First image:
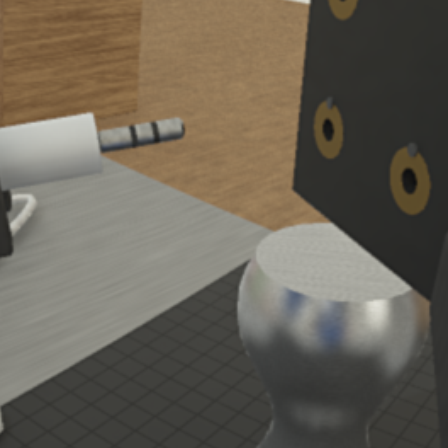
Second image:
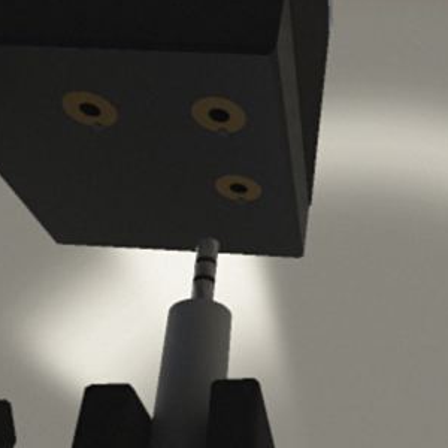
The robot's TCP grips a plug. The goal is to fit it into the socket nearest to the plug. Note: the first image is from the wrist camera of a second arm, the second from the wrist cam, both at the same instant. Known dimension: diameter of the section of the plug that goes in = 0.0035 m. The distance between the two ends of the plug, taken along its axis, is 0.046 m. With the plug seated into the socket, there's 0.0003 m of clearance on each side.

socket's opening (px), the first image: (328, 129)
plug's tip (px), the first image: (183, 127)
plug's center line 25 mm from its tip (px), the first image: (28, 154)
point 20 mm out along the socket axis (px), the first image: (220, 137)
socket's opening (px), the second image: (219, 115)
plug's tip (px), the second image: (208, 241)
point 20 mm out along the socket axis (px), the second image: (199, 208)
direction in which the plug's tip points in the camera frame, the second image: [-0.03, -0.77, 0.63]
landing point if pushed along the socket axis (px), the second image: (231, 120)
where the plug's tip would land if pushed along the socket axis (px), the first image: (322, 118)
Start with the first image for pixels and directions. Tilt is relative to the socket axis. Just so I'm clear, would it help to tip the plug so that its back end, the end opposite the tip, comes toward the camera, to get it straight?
Yes
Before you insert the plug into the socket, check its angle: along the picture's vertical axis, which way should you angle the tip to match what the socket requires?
Down
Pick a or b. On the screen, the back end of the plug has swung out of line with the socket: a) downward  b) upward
a
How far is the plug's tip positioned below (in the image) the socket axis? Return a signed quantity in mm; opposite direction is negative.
-2
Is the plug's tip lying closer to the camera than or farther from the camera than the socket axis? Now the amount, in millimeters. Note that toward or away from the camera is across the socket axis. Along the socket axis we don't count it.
farther, 2 mm
